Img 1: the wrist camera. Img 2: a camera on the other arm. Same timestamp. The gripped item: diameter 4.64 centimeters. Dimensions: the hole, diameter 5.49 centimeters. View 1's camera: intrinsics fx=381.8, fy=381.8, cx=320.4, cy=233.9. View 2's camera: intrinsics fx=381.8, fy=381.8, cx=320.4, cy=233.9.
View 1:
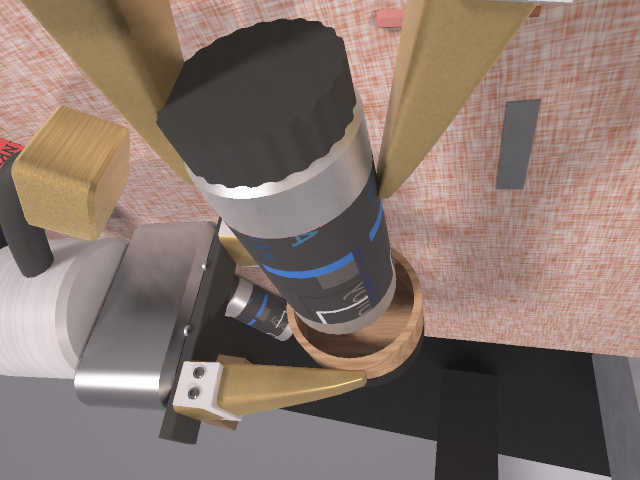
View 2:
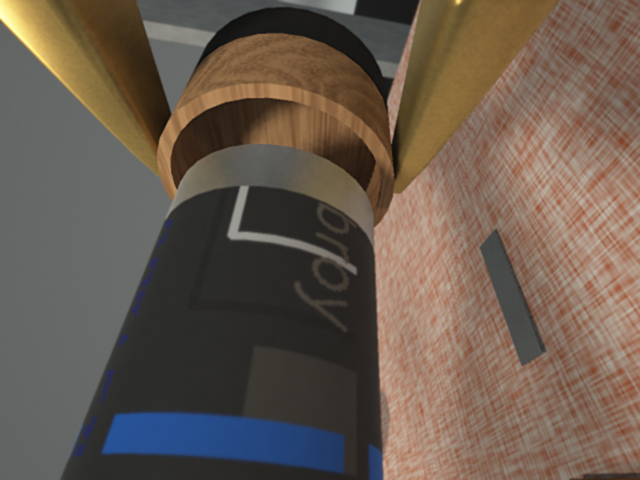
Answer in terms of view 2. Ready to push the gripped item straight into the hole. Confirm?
Yes. It's lined up and straight, so slide it straight in.
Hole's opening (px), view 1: (351, 296)
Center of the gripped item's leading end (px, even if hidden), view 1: (342, 283)
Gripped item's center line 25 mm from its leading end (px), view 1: (328, 254)
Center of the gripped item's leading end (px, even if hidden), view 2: (277, 214)
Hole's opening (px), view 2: (277, 190)
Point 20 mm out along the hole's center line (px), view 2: (266, 251)
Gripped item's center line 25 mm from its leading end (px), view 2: (261, 307)
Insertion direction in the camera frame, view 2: [0.06, -0.79, 0.62]
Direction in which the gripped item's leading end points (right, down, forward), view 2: [0.06, -0.79, 0.62]
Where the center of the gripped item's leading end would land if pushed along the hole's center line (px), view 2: (282, 185)
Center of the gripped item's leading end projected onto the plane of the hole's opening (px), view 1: (346, 293)
